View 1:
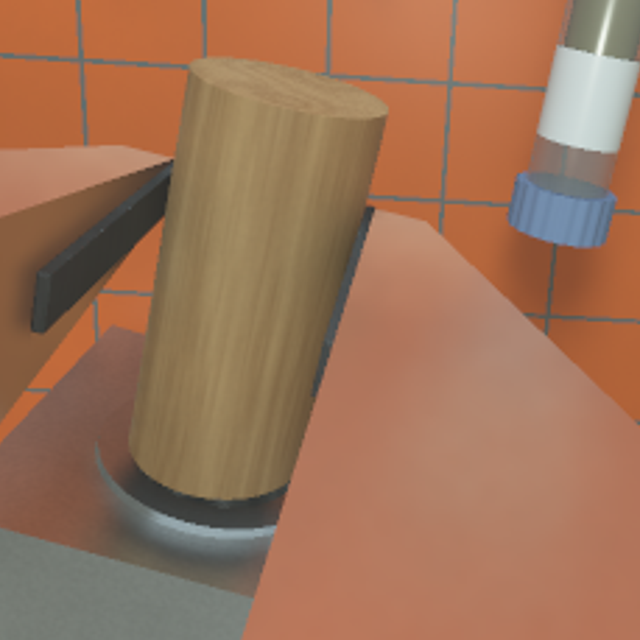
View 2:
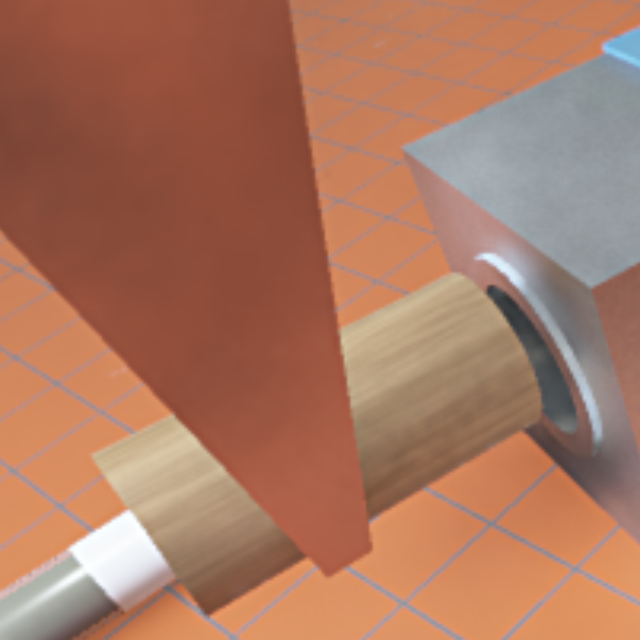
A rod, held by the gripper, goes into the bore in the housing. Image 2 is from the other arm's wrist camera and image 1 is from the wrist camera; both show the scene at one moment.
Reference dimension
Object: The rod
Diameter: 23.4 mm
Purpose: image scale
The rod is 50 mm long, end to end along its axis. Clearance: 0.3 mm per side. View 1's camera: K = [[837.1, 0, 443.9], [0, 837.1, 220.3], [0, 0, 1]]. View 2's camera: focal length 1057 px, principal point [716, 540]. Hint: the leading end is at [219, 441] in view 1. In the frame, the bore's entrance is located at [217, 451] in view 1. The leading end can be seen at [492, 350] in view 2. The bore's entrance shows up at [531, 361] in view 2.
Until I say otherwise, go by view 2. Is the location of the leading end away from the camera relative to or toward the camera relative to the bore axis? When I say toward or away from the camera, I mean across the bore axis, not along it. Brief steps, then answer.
View 2: leading end at [492, 350], bore at [531, 361]
View 1: leading end at [219, 441], bore at [217, 451]
Let g be the gap along the axis, d the offset away from view 2's camera, and s the offset downward in view 2
s ≈ -4.0 mm
In view 2 it looks 3.9 mm out along the axis: 0.97 g + 0.25 d = 3.9
In view 1 it looks -0.2 mm across the axis (right is positive): 0.86 d - 0.51 s = -0.2
Solving: g = 4.7 mm, d = -2.6 mm
=> Toward

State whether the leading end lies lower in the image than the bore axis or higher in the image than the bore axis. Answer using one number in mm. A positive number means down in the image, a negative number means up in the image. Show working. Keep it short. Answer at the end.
Leading end at [492, 350], bore at [531, 361]
Gap along the axis ≈ 4.7 mm
Pushed straight in, it lands at [520, 334]
Its miss has a component of 28.4 px up in the image
Scale that way ≈ 7.13 px/mm
Offset = 28.4 / 7.13 = 4.0 mm
=> -4.0

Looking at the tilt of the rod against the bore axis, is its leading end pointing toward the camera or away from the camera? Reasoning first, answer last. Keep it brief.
If it were straight, the rod would be seen about 77° from end-on
It's seen about 72° from end-on
Its tail end leans 77 - 72 = 5° toward the camera, so its leading end points away from the camera
=> Away

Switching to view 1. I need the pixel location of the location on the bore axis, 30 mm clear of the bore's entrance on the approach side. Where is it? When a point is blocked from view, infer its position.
[275, 263]

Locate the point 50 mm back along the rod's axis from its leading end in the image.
[291, 87]

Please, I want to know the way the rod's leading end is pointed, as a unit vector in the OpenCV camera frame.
[-0.25, 0.92, 0.31]

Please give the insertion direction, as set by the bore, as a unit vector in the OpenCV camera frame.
[-0.33, 0.91, 0.26]

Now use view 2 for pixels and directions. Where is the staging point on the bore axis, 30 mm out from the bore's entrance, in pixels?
[345, 464]

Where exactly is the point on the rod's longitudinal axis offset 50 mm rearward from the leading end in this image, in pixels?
[151, 537]

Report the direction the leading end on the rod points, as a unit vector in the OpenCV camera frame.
[0.75, -0.53, 0.39]

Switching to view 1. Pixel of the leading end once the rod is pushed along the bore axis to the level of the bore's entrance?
[210, 470]

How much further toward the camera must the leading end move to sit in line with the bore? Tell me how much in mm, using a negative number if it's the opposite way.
-4.7
